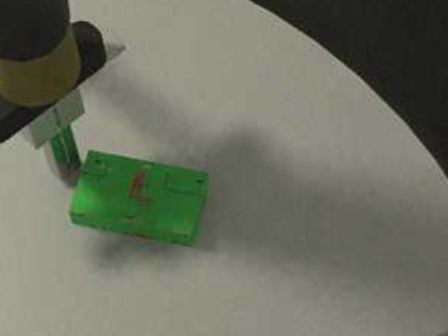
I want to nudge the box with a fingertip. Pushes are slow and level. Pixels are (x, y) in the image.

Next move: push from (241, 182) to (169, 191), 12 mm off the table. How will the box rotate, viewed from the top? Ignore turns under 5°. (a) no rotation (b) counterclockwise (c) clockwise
a
